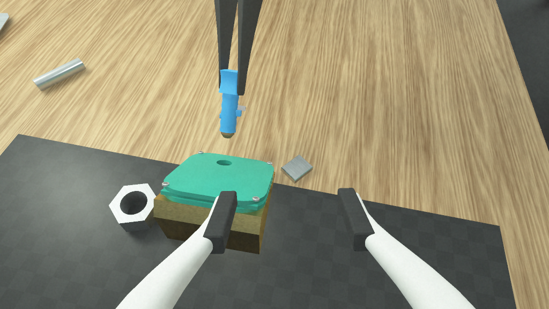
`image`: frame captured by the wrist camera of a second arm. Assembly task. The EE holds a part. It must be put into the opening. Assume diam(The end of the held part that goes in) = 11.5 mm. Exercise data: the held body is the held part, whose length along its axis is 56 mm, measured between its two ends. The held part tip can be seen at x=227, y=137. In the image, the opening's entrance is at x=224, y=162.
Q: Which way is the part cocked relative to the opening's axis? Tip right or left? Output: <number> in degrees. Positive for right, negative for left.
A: 0
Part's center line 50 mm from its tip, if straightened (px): x=232, y=78
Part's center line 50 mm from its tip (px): x=232, y=78
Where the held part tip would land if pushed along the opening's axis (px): x=225, y=157
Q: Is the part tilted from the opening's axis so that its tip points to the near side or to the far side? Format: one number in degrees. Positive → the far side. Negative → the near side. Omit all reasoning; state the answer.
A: -1
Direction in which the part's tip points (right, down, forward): [-0.12, 0.95, 0.30]
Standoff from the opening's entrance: 18.1 mm
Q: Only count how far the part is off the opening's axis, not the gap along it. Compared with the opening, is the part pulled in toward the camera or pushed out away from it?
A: Pushed out
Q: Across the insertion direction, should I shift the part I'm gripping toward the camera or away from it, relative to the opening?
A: I should shift it toward the camera.
